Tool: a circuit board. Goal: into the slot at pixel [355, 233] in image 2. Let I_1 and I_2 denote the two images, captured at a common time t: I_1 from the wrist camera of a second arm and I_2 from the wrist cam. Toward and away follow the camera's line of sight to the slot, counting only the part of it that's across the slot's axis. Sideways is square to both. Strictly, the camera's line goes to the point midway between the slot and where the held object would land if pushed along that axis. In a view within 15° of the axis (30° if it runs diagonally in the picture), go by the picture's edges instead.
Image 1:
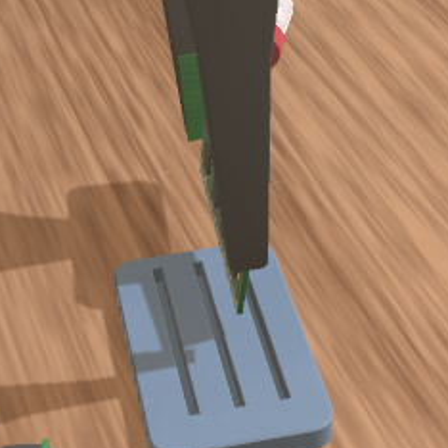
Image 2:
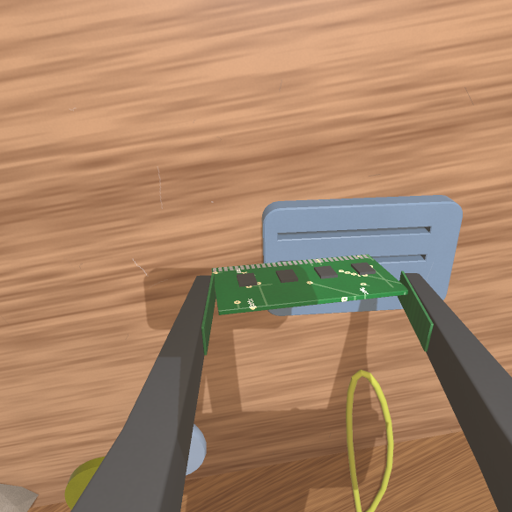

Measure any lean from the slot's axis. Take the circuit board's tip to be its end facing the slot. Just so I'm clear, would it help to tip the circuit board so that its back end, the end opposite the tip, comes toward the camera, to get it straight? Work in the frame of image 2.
No
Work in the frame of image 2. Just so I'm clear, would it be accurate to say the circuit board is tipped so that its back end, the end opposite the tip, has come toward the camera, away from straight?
Yes
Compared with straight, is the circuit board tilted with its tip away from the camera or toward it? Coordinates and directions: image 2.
It's tilted with its tip away from the camera.
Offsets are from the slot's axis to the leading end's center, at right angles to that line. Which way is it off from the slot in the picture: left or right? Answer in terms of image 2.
Left
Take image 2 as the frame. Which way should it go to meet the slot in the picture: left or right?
Right
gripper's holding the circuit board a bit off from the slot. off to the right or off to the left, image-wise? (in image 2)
to the left
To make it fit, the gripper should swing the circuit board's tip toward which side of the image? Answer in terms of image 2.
Right
